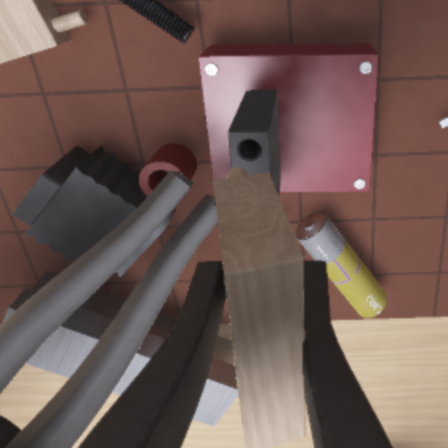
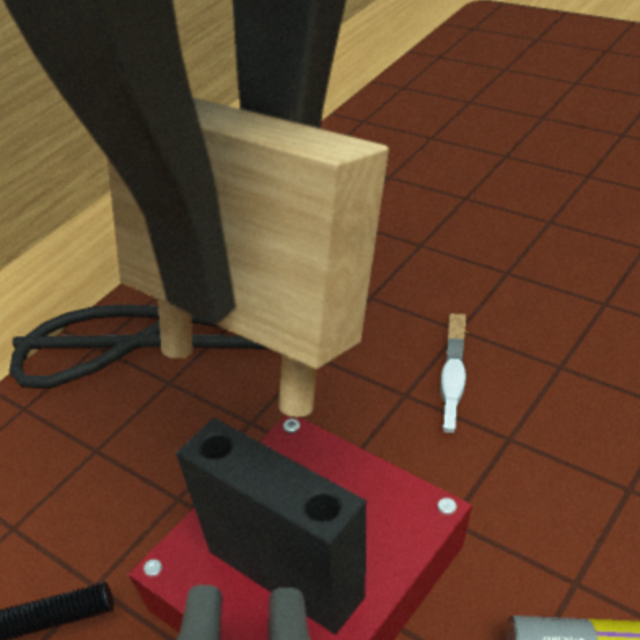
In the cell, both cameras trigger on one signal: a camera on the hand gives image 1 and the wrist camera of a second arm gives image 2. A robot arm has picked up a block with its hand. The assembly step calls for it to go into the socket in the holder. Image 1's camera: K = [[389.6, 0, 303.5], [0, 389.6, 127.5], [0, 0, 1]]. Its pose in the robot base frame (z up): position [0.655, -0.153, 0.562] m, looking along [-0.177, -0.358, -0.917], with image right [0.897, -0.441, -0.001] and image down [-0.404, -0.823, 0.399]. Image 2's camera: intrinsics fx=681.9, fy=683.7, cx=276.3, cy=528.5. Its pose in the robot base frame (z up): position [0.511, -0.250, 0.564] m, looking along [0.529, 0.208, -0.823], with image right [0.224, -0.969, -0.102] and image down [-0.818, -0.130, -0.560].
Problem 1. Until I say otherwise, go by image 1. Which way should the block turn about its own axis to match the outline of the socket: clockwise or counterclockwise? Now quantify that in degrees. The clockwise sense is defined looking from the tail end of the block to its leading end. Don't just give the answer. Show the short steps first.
Across its leading end, its midline runs from [230, 226] to [252, 222]
Matched to the socket, that would run from [230, 226] to [252, 222]
So it's rolled about 0°
Final answer: 0 degrees
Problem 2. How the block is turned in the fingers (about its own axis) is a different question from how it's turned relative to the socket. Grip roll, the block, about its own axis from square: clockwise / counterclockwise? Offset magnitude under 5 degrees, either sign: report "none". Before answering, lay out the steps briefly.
Across its leading end, its midline runs from [230, 226] to [252, 222]
Square in the fingers, that would run from [230, 226] to [252, 222]
So it's rolled about 0°
Final answer: none
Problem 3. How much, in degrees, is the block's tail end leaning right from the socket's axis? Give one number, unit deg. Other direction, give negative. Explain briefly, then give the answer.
Leading end at [241, 224]
30 mm back along its center line: [257, 303]
If it were straight, that would be at [221, 309]
The difference has a component of 34.4 px right
At about 4.51 px/mm, that's 34.4 / 4.51 = 7.6 mm
Its tail end leans asin(7.6 / 30) = 15° that way, so its leading end points left
Final answer: 15
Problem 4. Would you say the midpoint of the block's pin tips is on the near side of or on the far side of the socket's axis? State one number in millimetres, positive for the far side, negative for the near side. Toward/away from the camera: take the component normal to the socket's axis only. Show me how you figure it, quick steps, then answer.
Image 1: leading end at [241, 224], socket at [252, 189]
Image 2: leading end at [233, 379], socket at [266, 474]
Let g be the gap along the axis, d the offset away from image 1's camera, and s the offset to the right in image 1
s ≈ -1.0 mm
In image 1 it looks 10.5 mm out along the axis: 0.55 g + 0.84 d + 0.01 s = 10.5
In image 2 it looks 19.9 mm out along the axis: 0.63 g - 0.68 d + 0.37 s = 19.9
Solving: g = 26.8 mm, d = -5.0 mm
Final answer: -5.0
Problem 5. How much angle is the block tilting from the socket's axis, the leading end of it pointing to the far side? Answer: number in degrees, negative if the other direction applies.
5
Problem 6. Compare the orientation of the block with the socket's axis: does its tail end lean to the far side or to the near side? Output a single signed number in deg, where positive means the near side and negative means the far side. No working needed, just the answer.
5
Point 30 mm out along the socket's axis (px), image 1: [239, 245]
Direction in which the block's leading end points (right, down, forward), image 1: [-0.27, -0.36, 0.89]
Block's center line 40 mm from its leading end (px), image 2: [235, 161]
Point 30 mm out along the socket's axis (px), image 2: [249, 378]
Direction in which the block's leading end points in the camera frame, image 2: [-0.05, 0.73, 0.68]
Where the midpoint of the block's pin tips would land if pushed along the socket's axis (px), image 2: [251, 464]
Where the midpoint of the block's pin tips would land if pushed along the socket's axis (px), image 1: [252, 177]
